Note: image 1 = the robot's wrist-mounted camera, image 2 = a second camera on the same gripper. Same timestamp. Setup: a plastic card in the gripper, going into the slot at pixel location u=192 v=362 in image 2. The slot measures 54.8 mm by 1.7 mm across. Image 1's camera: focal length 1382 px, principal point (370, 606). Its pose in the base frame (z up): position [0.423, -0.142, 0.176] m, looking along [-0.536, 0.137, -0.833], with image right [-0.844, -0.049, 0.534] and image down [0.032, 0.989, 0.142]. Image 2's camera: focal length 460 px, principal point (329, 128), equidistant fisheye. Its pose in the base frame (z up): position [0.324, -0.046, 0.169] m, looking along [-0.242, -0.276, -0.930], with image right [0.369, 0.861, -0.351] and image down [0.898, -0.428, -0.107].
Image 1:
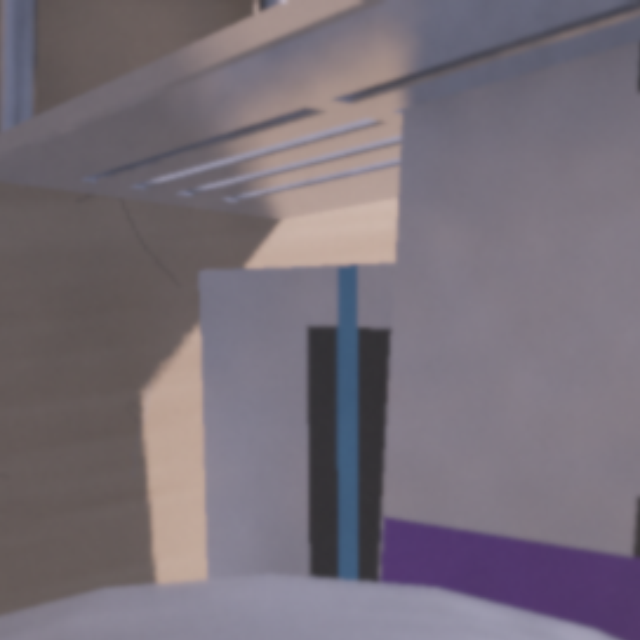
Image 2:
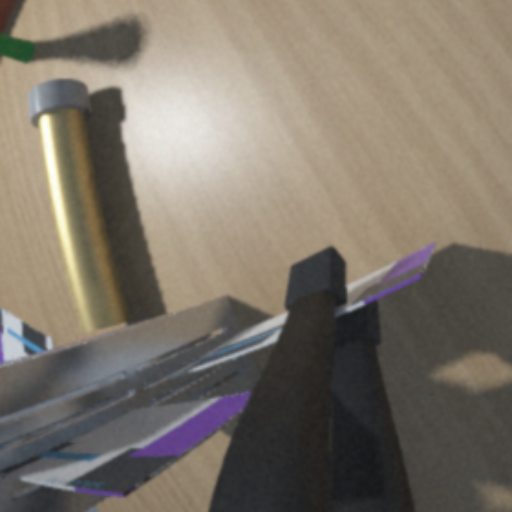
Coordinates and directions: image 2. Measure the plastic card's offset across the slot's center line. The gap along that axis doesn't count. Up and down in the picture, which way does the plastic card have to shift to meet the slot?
Down

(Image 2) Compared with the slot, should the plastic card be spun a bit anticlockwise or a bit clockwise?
clockwise

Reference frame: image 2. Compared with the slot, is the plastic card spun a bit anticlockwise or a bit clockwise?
anticlockwise

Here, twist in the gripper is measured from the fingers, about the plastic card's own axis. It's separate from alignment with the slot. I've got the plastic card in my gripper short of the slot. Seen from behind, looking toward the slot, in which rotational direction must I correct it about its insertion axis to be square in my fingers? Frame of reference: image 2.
Counter-clockwise

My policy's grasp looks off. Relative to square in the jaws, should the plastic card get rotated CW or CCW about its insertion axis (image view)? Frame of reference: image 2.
CCW

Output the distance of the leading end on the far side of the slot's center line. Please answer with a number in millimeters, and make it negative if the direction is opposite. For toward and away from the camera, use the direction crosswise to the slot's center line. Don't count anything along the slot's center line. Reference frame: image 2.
1

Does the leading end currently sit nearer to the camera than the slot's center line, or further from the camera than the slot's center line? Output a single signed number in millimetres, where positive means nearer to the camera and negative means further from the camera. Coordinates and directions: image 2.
-1

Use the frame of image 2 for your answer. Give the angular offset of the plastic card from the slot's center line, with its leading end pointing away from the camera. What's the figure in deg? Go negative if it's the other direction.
-1.7

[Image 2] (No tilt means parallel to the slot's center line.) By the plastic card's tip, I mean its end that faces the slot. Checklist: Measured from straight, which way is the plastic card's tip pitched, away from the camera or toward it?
The tip is pitched 1.7° toward the camera.

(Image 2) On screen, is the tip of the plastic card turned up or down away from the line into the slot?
down

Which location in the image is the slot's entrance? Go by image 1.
(290, 167)

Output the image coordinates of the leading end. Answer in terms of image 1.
(297, 266)

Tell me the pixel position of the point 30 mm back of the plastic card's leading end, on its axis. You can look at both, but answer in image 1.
(300, 529)

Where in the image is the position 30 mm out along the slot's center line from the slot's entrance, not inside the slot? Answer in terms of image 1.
(279, 442)

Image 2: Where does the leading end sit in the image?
(212, 351)

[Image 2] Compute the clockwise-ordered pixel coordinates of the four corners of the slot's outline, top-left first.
(143, 383), (229, 340), (231, 344), (145, 388)

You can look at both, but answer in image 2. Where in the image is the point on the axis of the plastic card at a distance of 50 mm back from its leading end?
(328, 304)

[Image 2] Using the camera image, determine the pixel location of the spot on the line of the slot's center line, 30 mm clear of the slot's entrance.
(255, 347)

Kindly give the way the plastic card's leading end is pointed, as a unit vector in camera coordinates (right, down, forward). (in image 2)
[-0.84, 0.50, 0.21]

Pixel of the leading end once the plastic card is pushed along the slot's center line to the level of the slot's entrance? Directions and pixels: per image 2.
(192, 356)

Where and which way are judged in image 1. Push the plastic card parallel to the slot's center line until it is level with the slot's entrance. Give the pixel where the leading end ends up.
(301, 171)

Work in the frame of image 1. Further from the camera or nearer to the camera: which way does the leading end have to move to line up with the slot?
Nearer

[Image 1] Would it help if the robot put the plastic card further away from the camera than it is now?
No
